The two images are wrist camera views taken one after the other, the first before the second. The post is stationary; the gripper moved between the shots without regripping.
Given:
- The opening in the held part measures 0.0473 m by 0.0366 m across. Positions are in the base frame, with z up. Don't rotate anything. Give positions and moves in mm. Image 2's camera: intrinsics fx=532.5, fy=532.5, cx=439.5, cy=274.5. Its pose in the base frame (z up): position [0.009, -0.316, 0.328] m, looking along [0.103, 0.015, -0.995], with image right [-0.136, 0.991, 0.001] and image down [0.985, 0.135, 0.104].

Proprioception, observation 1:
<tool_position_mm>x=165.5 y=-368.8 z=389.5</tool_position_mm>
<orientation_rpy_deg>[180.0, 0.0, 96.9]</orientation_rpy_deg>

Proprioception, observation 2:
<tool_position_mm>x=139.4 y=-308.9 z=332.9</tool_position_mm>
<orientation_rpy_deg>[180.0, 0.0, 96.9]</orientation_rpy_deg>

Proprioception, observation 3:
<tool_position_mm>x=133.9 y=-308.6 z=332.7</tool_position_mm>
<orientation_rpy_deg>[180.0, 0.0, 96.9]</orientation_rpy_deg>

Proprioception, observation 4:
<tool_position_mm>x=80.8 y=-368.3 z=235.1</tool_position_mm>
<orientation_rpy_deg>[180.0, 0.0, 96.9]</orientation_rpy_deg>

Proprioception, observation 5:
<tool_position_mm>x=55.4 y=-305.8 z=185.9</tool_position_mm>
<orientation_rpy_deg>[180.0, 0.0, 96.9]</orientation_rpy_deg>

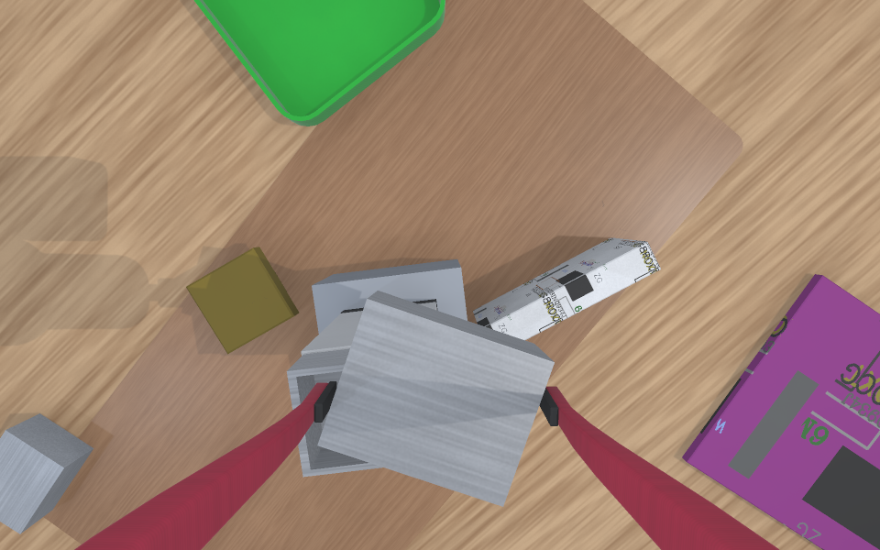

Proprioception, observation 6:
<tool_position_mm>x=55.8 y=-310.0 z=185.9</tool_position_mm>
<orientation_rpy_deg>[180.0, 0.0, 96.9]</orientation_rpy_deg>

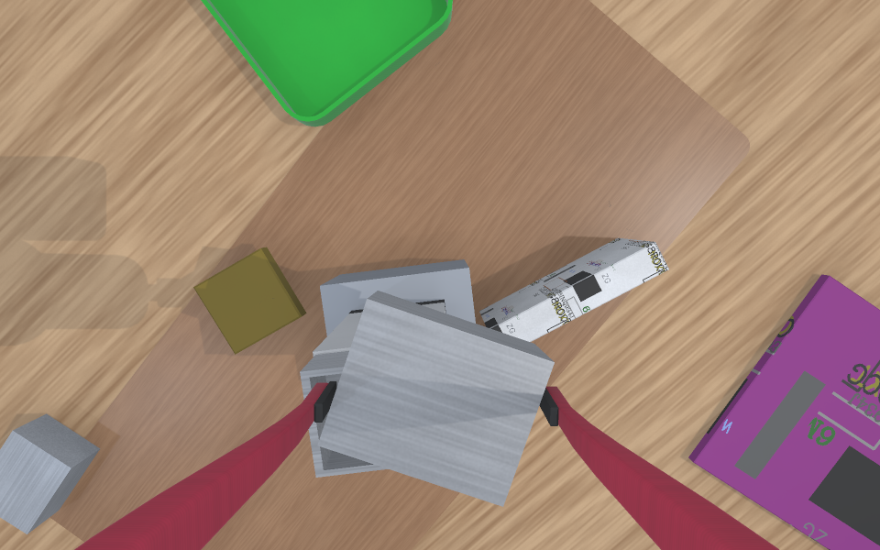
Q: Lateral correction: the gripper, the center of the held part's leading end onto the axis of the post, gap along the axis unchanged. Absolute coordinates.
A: x=71.8 y=-325.8 z=185.9

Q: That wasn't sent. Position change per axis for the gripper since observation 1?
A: x=-109.7 y=58.8 z=-203.6

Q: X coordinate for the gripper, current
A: 55.8 mm
